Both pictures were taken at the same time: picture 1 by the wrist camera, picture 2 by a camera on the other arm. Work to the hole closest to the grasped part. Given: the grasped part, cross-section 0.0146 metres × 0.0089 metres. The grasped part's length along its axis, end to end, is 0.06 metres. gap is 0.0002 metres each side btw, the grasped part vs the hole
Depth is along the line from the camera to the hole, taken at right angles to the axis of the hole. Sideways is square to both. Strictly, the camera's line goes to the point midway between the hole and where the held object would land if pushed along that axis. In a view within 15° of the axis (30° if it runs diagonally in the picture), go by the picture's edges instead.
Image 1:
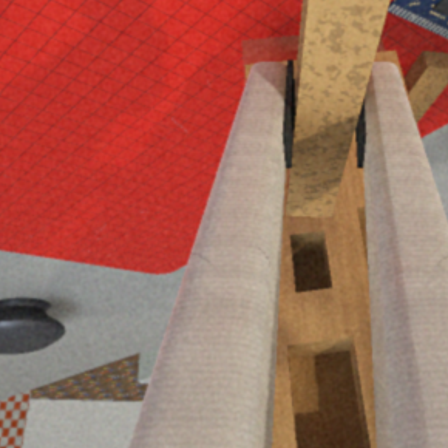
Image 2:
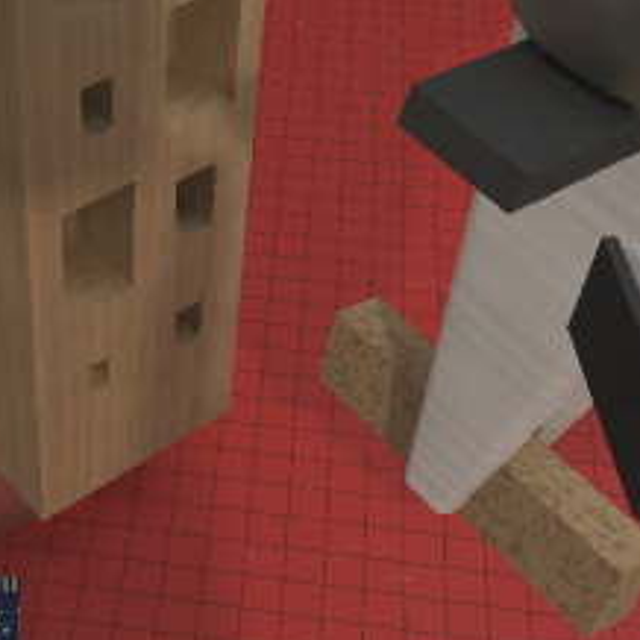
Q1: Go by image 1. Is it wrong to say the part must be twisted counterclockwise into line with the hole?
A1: No
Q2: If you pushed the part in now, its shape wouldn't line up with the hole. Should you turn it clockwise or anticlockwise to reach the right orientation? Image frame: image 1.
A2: Turn it anticlockwise.
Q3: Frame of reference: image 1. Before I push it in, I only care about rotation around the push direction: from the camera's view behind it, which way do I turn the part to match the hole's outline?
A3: Counterclockwise
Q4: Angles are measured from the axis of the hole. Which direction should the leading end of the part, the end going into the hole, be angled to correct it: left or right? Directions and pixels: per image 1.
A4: right
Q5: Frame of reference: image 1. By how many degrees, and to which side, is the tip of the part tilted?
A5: 5° to the left
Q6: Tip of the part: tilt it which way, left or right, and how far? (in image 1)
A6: 5° to the right
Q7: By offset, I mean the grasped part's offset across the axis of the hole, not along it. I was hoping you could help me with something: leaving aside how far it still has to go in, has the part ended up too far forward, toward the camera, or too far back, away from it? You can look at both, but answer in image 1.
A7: back
